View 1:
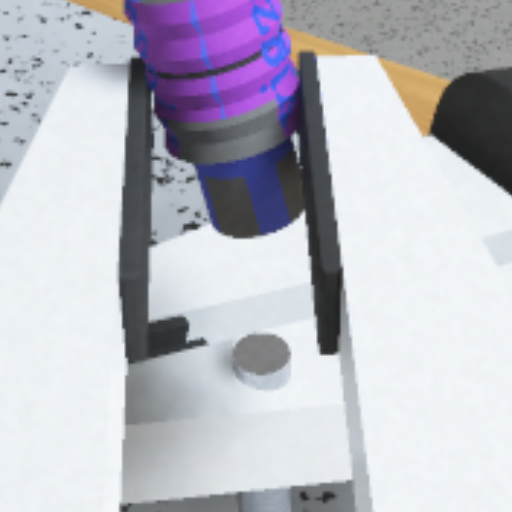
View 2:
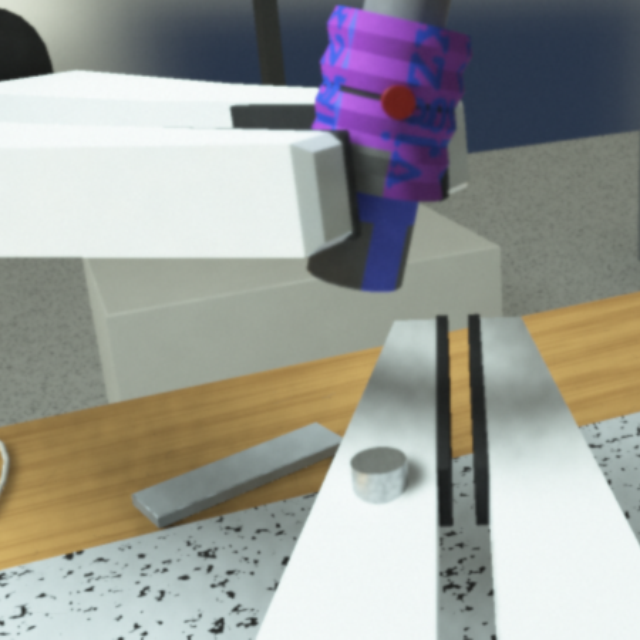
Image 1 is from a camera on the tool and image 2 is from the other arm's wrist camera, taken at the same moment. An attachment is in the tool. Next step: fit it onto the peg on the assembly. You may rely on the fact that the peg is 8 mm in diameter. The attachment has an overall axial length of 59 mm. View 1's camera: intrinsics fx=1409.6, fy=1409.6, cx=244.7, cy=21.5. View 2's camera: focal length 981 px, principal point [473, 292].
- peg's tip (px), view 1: [261, 353]
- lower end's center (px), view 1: [260, 211]
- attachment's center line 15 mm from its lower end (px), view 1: [231, 108]
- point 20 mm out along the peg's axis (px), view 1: [259, 243]
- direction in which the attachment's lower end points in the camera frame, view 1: [0.24, 0.89, 0.38]
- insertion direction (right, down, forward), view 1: [0.02, 0.84, 0.54]
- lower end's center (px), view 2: [354, 278]
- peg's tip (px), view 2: [378, 460]
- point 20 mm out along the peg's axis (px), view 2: [367, 327]
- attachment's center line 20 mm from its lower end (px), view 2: [383, 128]
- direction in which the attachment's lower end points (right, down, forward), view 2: [-0.21, 0.95, 0.22]
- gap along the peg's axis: 26.7 mm
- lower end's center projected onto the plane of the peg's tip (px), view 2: [369, 458]
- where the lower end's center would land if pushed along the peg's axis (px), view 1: [262, 361]
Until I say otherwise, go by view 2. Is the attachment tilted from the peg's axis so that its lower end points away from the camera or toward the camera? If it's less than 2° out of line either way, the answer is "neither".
toward
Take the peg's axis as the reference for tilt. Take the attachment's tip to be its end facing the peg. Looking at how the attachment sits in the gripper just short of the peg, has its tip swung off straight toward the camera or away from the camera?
Its tip has swung 4.1° toward the camera.
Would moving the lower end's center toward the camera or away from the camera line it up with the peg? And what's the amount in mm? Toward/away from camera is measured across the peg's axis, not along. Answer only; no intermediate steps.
0.9 mm toward
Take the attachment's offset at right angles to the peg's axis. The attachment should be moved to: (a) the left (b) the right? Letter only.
b
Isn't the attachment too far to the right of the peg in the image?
No
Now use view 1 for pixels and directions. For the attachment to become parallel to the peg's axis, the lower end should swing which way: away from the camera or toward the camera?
away
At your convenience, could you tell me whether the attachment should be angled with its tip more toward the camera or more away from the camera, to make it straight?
Away
